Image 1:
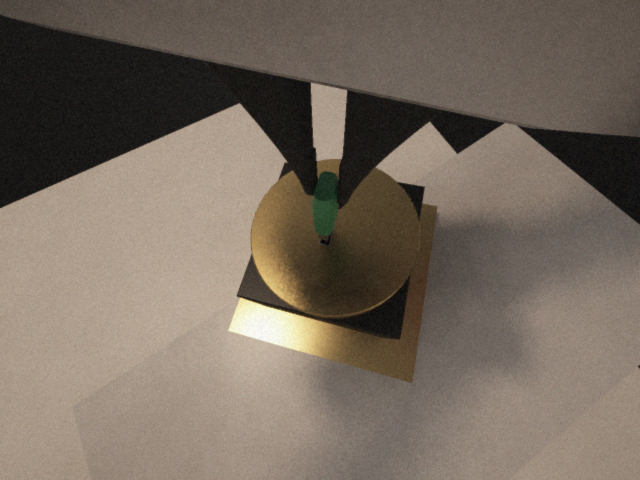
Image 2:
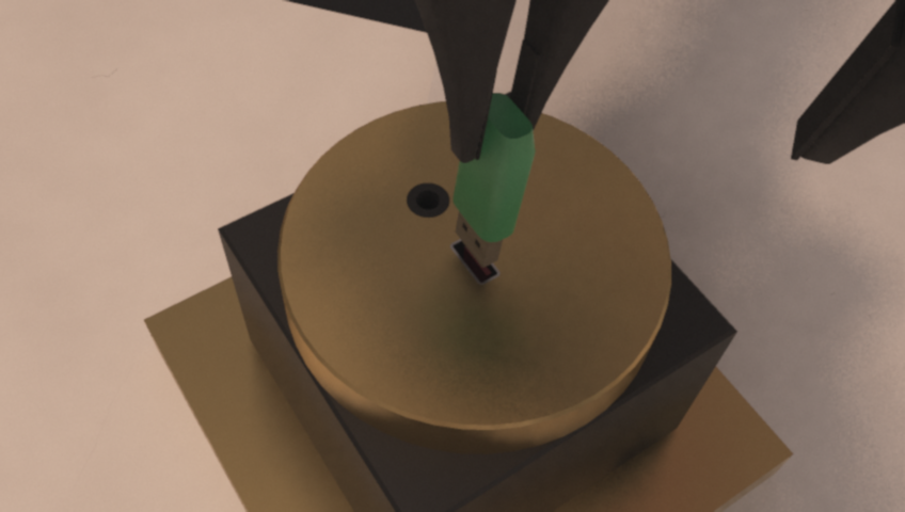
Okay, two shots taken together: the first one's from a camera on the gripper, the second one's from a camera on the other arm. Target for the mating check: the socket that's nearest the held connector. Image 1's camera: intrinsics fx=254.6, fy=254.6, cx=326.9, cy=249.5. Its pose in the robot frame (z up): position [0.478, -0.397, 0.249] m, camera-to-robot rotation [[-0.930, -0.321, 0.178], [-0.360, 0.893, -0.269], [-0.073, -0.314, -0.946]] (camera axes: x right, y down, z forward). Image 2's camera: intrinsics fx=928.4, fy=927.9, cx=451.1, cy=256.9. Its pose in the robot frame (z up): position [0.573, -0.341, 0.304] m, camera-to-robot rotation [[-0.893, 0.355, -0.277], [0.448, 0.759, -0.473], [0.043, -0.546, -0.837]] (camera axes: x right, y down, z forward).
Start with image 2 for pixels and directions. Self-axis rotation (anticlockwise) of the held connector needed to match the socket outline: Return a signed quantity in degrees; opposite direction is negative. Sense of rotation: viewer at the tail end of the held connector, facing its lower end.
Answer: +1
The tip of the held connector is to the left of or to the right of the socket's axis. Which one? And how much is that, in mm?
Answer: left, 0.1 mm
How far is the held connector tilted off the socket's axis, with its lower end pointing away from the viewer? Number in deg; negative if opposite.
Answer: -3
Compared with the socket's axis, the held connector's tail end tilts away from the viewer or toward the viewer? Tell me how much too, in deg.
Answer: away, 3°
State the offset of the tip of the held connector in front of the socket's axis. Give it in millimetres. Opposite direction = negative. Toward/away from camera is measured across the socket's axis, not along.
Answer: -0.1
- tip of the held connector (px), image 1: (326, 229)
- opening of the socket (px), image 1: (327, 233)
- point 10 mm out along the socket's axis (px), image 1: (325, 226)
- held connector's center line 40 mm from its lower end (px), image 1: (325, 191)
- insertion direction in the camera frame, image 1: [0.07, 0.31, 0.95]
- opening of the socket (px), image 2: (474, 259)
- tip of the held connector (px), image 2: (476, 246)
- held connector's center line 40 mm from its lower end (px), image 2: (502, 129)
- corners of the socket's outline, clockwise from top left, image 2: (451, 245), (469, 236), (498, 273), (481, 283)
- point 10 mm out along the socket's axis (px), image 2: (477, 236)
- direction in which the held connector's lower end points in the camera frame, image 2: [-0.11, 0.58, 0.81]
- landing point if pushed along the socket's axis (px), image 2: (474, 259)
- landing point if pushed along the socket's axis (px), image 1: (327, 233)
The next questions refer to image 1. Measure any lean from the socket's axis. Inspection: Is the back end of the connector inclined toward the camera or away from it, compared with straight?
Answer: The back end is inclined 2° toward the camera.
